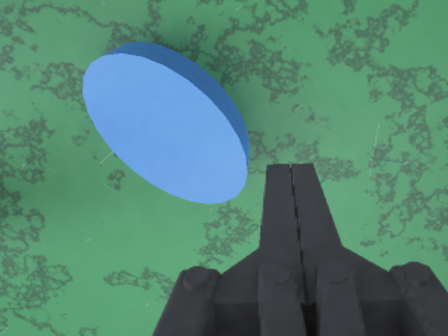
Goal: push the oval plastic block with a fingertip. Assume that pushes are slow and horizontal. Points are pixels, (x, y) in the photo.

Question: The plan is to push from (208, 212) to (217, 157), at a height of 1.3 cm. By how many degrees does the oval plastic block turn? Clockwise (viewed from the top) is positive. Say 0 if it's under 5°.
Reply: -16
